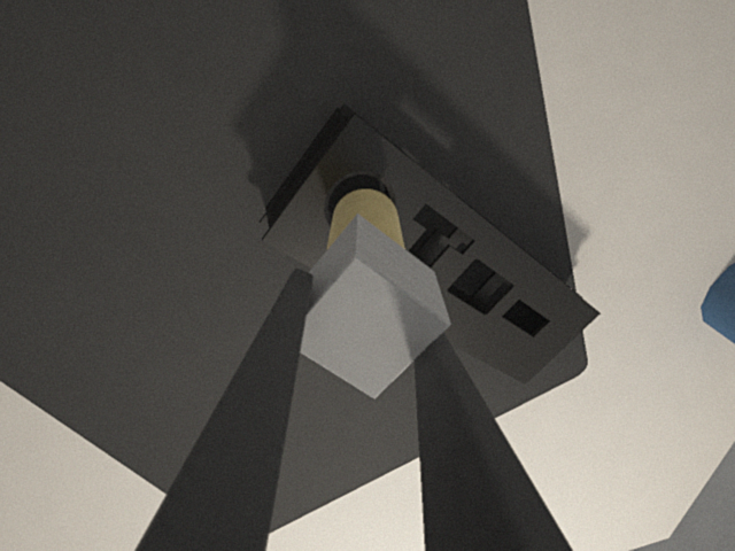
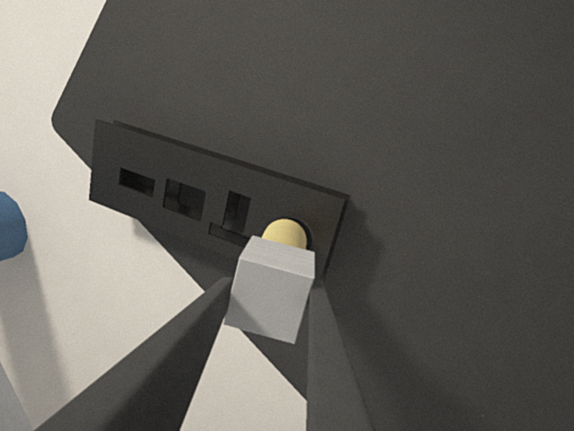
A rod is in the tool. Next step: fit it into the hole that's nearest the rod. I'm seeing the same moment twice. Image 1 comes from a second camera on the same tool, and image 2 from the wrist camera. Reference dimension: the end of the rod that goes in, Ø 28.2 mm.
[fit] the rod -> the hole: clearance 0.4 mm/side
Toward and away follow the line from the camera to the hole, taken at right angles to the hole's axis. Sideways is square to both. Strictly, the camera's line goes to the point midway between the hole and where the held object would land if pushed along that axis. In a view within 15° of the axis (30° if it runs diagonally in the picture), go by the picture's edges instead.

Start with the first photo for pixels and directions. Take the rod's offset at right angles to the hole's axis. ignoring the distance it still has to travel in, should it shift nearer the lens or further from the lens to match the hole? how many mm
nearer the lens, 2 mm
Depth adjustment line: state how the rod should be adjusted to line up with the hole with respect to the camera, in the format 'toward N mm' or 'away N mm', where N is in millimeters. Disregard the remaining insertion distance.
toward 2 mm
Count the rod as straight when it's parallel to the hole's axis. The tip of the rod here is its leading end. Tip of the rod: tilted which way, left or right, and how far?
9.3° to the right
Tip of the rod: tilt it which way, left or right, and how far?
9.3° to the left
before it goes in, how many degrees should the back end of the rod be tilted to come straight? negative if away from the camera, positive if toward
-13.0°
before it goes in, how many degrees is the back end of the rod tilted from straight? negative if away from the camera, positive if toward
+13.0°
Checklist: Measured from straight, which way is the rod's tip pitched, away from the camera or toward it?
The tip is pitched 13.0° away from the camera.
